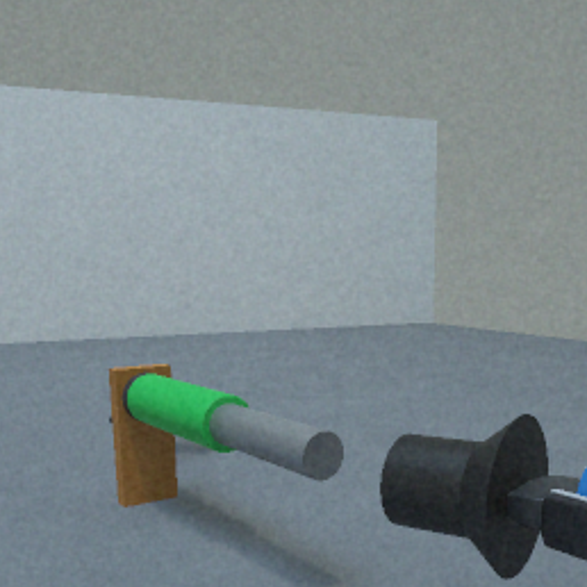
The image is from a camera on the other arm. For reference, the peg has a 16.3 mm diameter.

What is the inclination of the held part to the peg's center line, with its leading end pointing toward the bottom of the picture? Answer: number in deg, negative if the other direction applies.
9

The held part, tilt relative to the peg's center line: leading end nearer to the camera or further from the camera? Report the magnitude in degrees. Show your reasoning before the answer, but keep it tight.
If it were straight, the held part would be seen about 44° from end-on
It's seen about 62° from end-on
Its rear end leans 62 - 44 = 18° further from the camera, so its leading end points nearer to the camera
Answer: nearer, 18°

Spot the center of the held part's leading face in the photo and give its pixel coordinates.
(403, 479)

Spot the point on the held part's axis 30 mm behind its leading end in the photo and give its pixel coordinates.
(503, 494)

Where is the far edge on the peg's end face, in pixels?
(342, 462)

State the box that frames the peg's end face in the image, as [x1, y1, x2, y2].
[302, 431, 343, 480]

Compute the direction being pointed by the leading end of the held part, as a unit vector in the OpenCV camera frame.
[-0.81, -0.10, 0.57]

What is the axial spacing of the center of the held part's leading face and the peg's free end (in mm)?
37.3 mm

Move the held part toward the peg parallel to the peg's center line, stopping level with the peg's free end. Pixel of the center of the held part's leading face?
(326, 454)
